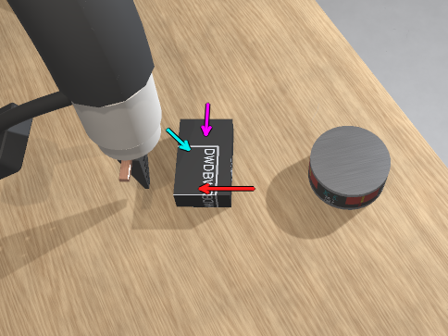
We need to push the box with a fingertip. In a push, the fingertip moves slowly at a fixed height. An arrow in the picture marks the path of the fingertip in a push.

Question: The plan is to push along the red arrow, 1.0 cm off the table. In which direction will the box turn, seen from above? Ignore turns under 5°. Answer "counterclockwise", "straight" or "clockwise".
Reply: clockwise
